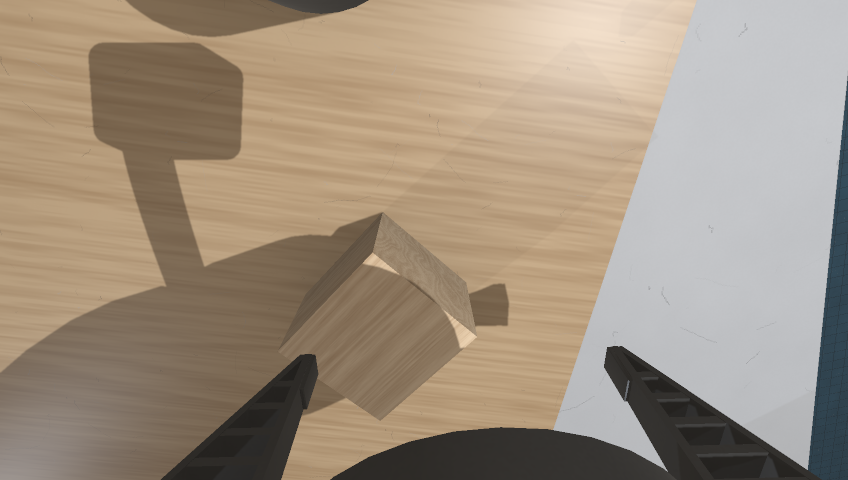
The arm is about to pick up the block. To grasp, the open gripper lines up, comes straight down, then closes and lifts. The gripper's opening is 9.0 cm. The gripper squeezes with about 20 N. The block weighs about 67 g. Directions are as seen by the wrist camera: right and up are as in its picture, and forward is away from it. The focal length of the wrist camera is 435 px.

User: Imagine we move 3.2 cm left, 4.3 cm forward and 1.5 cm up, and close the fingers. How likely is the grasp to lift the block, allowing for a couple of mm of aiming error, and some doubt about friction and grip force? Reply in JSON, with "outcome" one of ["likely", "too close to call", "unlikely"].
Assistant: {"outcome": "too close to call"}

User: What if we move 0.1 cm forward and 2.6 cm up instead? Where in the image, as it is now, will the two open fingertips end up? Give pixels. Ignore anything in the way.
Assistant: (318, 281) and (603, 273)

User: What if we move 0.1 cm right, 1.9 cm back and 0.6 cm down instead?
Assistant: (301, 406) and (637, 397)
